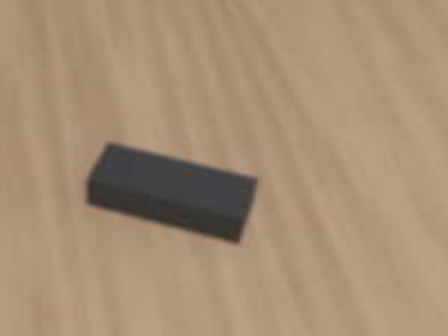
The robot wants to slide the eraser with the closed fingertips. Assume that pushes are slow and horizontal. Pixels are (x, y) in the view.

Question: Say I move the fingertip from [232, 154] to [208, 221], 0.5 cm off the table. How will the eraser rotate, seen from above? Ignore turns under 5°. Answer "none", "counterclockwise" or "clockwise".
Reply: clockwise
